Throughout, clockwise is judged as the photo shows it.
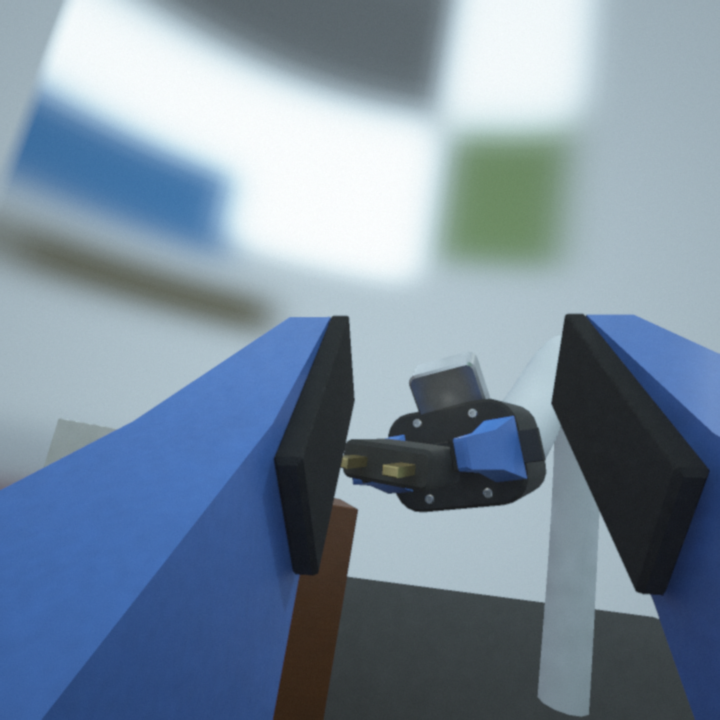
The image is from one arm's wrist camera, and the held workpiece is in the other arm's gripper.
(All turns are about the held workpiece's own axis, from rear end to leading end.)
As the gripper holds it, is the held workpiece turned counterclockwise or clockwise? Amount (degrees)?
clockwise, 15.6°

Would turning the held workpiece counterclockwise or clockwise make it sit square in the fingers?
counterclockwise
